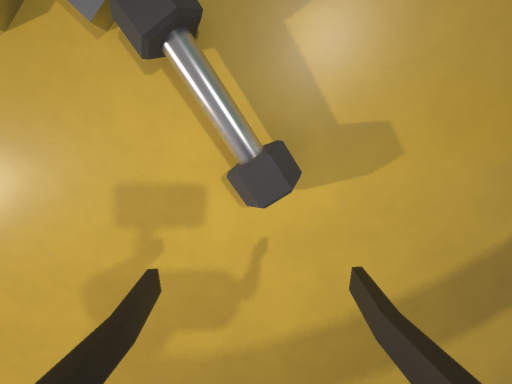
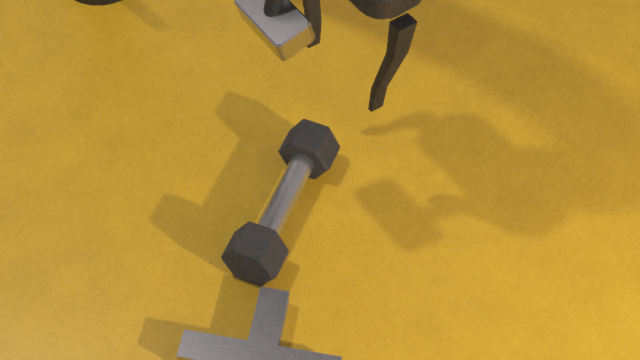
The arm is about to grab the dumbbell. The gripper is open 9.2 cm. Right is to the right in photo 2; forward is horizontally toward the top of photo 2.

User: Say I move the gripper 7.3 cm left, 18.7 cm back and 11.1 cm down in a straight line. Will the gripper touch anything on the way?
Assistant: Yes
